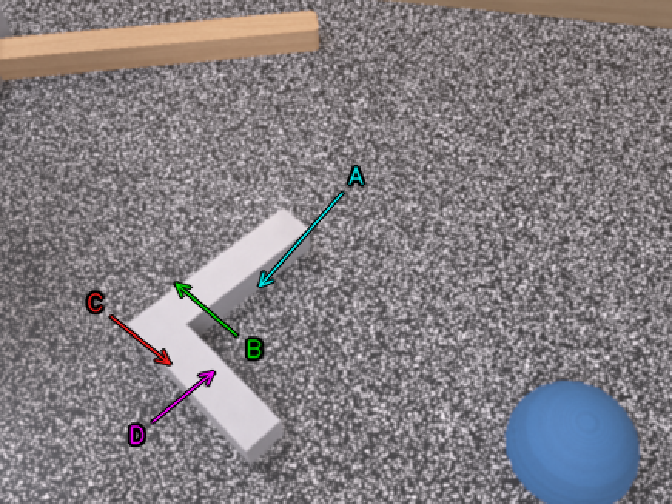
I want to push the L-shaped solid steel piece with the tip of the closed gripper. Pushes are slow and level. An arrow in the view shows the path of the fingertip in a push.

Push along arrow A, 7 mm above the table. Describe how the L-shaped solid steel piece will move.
It slides along with almost no turn.
